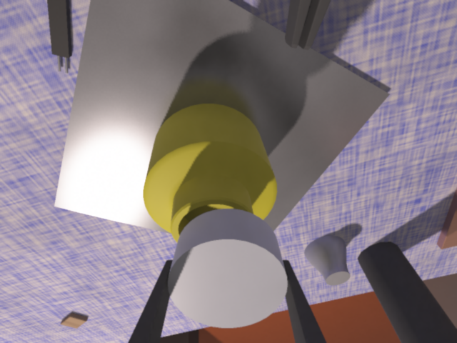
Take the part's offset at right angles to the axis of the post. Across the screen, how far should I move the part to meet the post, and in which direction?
6 mm to the left

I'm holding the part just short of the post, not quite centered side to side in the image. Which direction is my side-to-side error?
Rightward.

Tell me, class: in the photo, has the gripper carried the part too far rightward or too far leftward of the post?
It has carried it too far rightward.

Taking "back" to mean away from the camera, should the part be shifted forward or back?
forward

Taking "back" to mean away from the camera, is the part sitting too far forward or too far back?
too far back

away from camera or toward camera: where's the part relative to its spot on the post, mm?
away from camera, 1 mm

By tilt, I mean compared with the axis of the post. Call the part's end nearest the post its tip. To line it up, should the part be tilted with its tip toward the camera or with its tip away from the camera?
Tilt it 13° with its tip toward the camera.

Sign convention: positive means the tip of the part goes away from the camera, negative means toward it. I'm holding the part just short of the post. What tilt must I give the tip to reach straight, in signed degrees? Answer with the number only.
-13

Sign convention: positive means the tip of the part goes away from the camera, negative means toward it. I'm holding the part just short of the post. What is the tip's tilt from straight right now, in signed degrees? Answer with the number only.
13

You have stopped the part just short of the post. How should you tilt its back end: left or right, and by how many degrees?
Right, 5°

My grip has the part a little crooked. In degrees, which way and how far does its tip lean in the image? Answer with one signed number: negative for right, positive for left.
-5°

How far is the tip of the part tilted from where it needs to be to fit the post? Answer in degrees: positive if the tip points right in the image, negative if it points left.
+5°
